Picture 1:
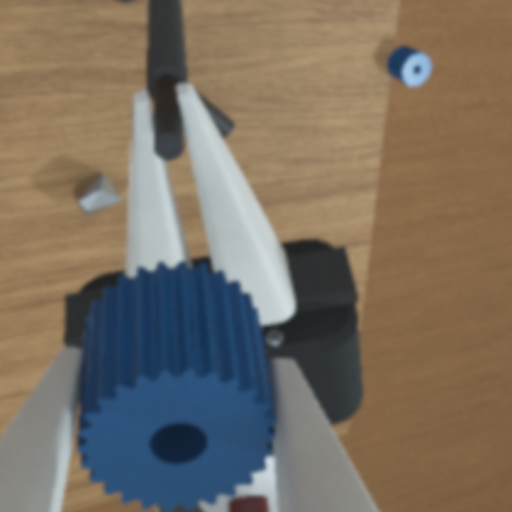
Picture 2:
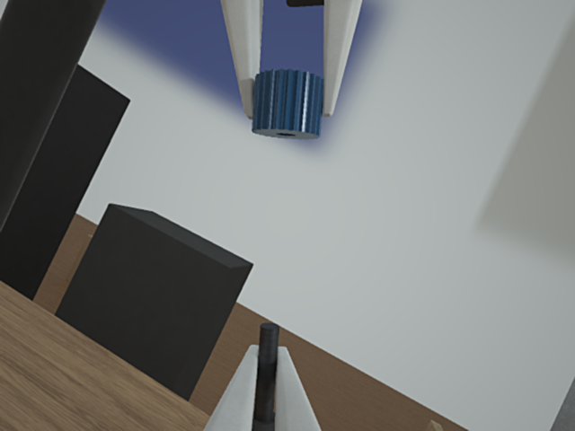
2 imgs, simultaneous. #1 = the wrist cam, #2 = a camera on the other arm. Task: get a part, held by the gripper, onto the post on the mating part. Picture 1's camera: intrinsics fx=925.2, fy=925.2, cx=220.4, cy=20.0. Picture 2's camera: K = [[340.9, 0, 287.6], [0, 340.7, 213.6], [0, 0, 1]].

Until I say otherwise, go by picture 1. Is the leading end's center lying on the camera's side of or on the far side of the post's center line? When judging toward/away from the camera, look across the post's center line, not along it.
Camera's side
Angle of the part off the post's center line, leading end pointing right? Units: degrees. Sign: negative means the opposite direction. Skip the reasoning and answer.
-1
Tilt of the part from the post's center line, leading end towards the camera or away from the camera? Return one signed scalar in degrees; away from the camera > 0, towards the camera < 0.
-6
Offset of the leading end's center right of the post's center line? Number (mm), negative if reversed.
0
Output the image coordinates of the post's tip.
(168, 146)
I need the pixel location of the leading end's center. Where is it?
(172, 329)
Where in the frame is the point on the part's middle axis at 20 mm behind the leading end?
(178, 437)
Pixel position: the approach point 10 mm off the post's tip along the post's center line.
(169, 167)
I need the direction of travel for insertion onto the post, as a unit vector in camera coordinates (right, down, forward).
[-0.07, -0.34, 0.94]
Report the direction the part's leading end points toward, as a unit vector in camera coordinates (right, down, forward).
[-0.08, -0.44, 0.90]
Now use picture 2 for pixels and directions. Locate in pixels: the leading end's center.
(286, 134)
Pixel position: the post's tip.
(270, 325)
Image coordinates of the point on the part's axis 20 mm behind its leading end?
(289, 83)
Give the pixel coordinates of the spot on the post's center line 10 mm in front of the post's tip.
(272, 299)
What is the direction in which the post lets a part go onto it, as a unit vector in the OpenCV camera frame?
[-0.07, 1.00, -0.01]
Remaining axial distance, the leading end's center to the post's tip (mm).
74 mm
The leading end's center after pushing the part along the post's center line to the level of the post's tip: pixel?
(272, 320)
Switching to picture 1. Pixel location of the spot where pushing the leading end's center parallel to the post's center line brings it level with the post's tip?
(167, 119)
